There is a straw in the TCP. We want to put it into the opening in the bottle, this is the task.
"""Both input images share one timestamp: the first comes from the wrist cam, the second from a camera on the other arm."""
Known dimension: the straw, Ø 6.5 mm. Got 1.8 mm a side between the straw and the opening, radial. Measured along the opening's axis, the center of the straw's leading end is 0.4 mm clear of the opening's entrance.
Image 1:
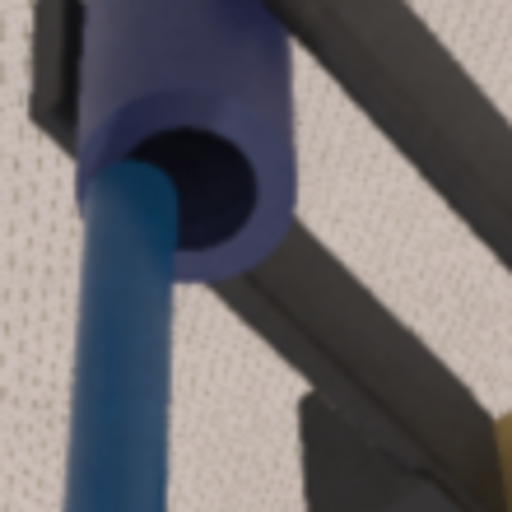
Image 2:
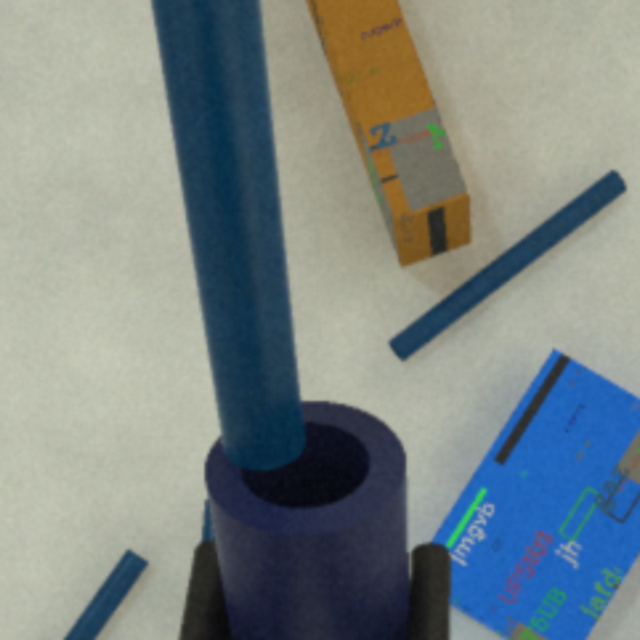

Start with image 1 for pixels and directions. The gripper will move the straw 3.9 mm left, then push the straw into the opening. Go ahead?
No. That move goes the wrong way. Move the straw 3.9 mm right. Then push it straight in.
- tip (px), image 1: [130, 202]
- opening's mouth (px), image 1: [186, 190]
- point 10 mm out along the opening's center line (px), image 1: [185, 275]
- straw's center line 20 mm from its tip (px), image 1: [121, 379]
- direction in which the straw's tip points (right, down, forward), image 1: [0.00, -0.76, 0.65]
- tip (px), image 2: [264, 443]
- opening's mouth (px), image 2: [305, 464]
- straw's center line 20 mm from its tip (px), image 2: [234, 213]
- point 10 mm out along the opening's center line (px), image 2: [295, 359]
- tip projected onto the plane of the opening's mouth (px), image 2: [264, 446]
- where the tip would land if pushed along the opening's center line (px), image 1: [130, 198]
